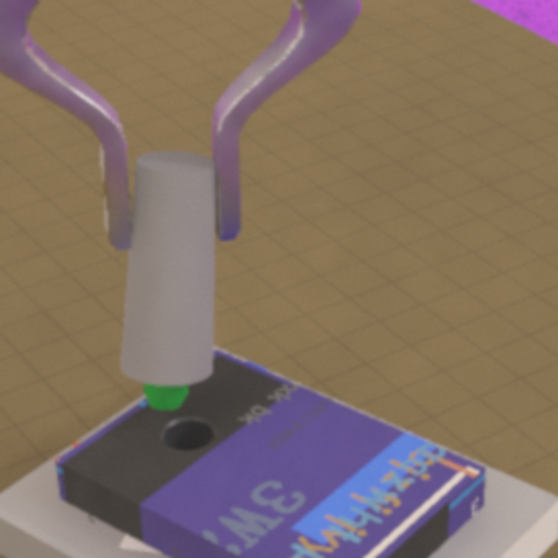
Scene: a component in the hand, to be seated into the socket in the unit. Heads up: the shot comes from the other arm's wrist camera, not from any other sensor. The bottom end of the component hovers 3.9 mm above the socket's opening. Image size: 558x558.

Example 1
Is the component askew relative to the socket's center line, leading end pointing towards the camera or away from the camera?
towards
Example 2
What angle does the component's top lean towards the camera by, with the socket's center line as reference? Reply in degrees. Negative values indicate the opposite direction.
-12.0
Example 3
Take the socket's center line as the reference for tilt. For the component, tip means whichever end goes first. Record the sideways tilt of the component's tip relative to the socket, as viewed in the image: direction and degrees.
Left, 6.9°
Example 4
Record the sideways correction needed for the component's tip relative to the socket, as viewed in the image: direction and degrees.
Right, 6.9°
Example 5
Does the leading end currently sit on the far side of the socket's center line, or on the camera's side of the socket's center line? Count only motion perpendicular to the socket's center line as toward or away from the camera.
far side
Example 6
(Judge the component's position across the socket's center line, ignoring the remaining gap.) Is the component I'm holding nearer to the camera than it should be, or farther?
It's farther than it should be.
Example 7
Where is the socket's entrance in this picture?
(188, 433)
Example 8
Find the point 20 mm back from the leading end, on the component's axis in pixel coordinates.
(170, 287)
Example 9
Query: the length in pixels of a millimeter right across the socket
6.2
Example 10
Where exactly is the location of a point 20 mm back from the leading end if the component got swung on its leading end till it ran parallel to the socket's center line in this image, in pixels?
(155, 299)
